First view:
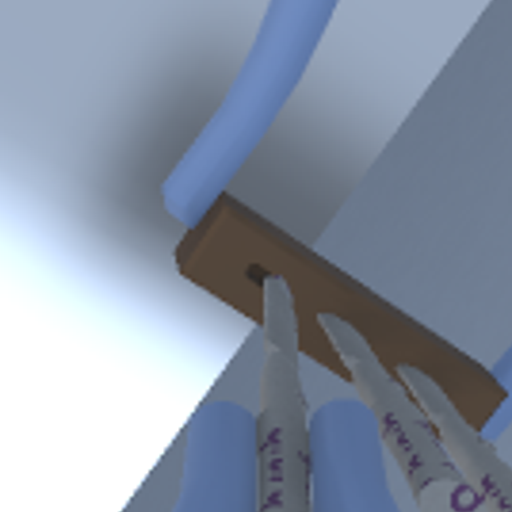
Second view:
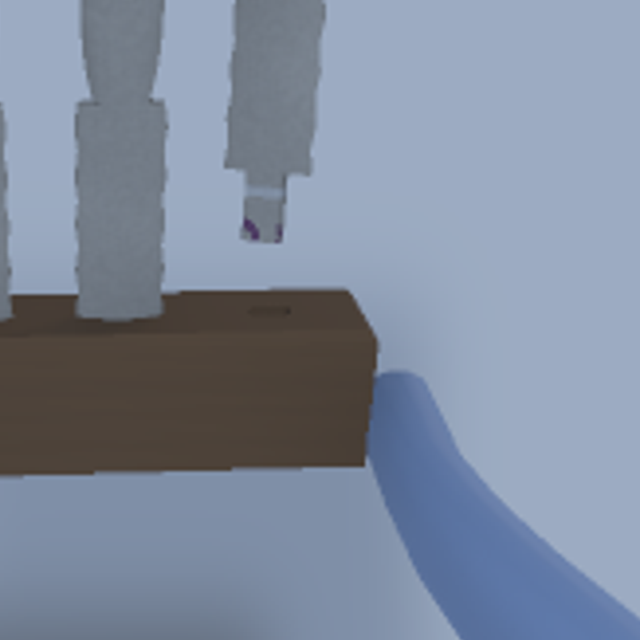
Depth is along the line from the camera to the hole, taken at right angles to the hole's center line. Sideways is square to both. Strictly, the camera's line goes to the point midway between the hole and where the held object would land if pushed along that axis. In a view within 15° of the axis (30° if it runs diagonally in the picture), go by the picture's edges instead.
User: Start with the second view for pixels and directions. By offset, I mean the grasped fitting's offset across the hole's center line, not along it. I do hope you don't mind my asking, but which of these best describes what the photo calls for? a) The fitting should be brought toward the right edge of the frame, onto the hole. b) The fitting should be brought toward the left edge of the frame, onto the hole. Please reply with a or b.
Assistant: a
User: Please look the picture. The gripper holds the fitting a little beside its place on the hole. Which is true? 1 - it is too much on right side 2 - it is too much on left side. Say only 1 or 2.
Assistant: 2
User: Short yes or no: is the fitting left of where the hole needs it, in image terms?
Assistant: Yes
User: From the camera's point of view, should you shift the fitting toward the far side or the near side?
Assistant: The far side
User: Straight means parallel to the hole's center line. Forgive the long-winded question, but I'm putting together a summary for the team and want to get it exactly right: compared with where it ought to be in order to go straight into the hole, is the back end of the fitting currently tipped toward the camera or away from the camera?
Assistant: Away
